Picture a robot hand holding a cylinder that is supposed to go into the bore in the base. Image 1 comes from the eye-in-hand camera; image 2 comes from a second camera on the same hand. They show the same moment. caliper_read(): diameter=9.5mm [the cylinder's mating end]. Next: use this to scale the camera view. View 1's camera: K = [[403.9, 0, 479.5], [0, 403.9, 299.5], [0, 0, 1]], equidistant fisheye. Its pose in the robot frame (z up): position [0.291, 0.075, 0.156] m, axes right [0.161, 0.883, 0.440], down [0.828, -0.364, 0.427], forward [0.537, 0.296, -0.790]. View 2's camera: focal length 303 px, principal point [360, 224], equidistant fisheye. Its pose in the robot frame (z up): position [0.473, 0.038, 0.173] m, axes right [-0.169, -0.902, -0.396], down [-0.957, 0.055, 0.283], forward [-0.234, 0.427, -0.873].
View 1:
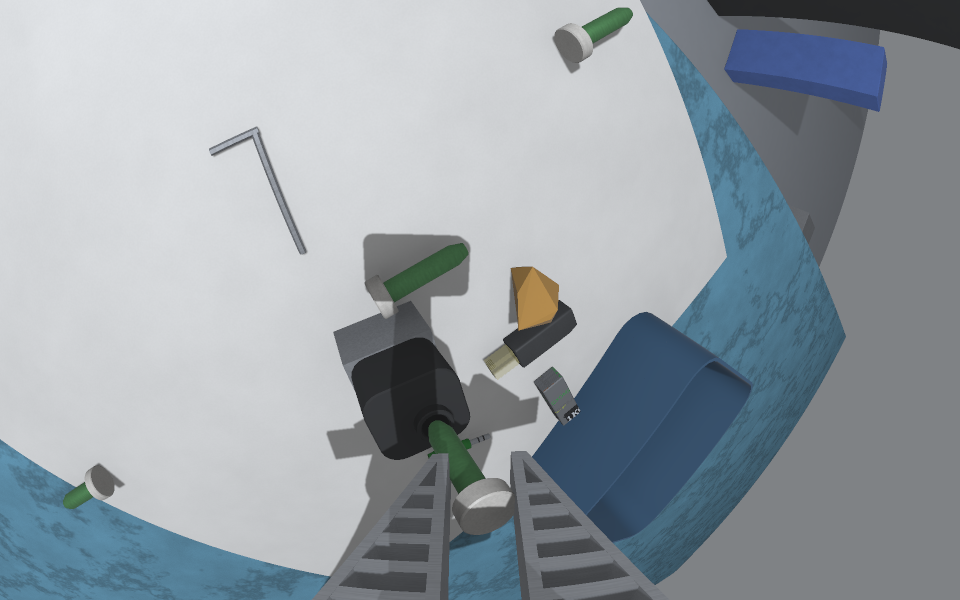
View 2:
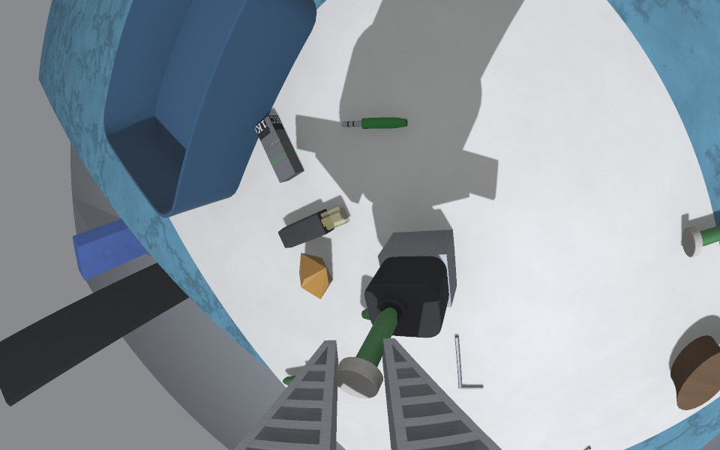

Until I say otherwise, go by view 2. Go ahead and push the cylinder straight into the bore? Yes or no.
Yes. It's lined up and straight, so push it straight in.
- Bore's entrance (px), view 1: [436, 427]
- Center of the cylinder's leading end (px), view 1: [436, 426]
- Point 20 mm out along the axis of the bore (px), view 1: [457, 462]
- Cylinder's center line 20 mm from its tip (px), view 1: [457, 462]
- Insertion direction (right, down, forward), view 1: [-0.42, -0.32, 0.85]
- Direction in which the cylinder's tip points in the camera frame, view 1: [-0.42, -0.32, 0.85]
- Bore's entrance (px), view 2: [391, 311]
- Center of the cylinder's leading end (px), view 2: [391, 312]
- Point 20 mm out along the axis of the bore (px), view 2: [376, 341]
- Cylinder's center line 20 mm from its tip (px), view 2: [376, 341]
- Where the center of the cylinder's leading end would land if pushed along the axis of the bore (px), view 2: [391, 312]
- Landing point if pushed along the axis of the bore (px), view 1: [436, 426]
